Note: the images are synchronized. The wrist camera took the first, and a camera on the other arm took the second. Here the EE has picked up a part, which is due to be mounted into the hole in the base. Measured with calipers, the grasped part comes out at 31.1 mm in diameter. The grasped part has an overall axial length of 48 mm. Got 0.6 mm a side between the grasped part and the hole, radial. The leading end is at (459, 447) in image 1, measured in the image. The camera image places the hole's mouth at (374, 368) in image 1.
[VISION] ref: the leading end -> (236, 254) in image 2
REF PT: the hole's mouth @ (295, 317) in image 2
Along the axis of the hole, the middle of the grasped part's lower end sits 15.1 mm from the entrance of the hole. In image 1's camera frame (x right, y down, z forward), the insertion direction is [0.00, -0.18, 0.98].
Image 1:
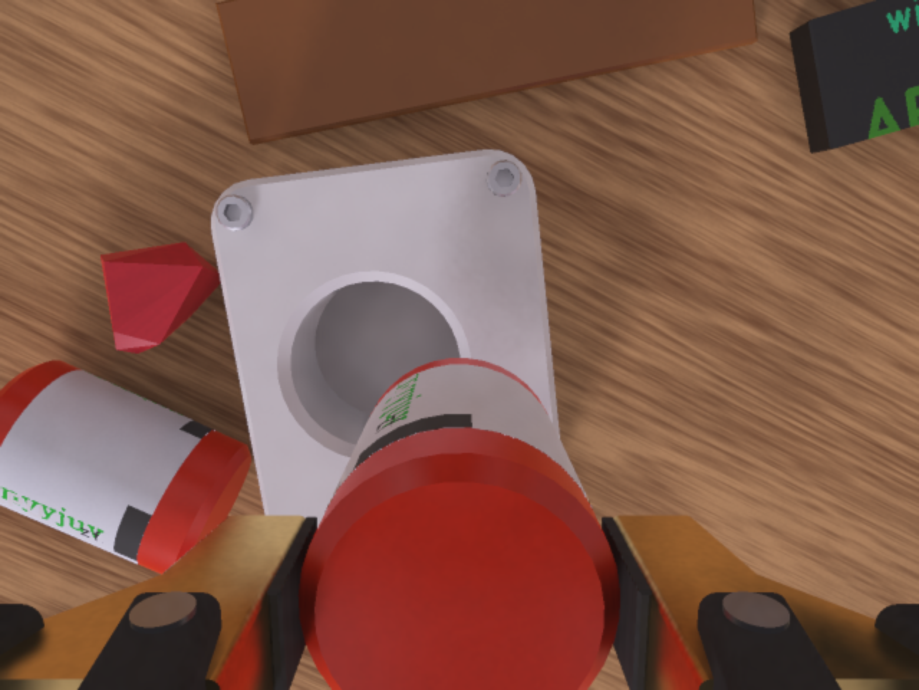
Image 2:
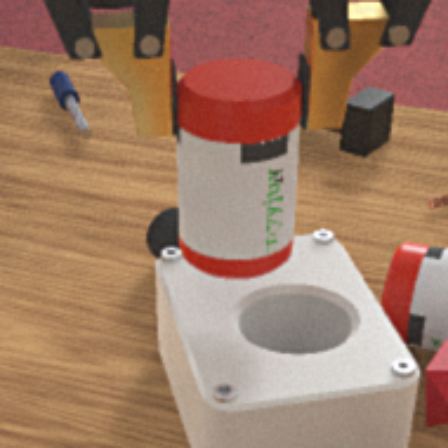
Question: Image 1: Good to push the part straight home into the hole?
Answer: Not yet. Move the part 17.8 mm left and 5.7 mm towards the camera. Then guide it straight in.

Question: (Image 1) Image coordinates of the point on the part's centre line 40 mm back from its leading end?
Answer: (459, 575)

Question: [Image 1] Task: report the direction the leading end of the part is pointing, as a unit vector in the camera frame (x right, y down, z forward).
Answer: [0.00, -0.18, 0.98]

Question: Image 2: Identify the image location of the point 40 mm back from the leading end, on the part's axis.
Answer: (238, 109)

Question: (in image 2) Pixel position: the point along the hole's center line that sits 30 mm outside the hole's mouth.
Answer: (301, 218)

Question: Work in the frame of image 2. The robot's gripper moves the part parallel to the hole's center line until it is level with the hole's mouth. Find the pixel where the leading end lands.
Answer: (235, 301)

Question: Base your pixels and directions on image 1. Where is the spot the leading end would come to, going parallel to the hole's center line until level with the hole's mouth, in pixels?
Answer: (459, 420)
